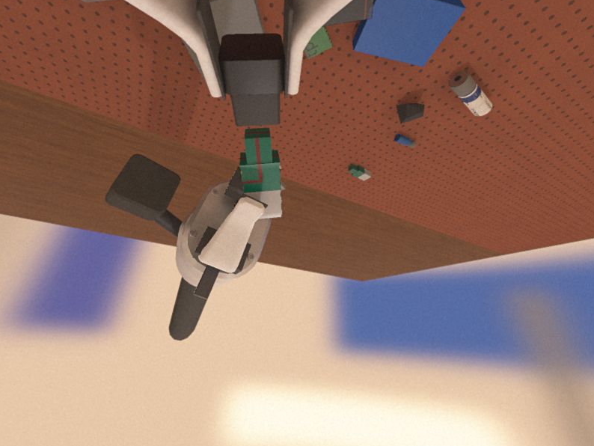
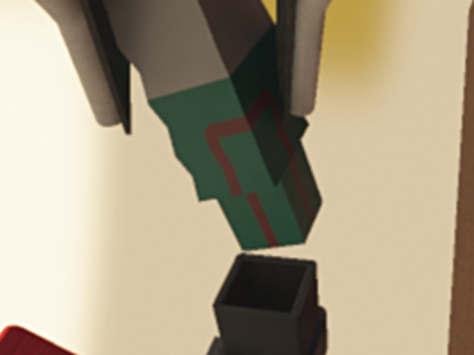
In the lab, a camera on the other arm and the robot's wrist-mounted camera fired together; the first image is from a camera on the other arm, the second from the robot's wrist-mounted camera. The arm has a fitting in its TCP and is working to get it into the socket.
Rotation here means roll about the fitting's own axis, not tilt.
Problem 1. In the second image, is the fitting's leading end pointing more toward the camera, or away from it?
away
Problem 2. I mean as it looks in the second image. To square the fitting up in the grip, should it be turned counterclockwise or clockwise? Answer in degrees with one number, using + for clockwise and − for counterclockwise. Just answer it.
-24
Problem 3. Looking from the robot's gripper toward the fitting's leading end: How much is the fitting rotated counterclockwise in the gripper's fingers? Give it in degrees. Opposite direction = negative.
-24
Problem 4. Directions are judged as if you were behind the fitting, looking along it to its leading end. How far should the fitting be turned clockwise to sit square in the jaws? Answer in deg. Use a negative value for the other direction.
-24
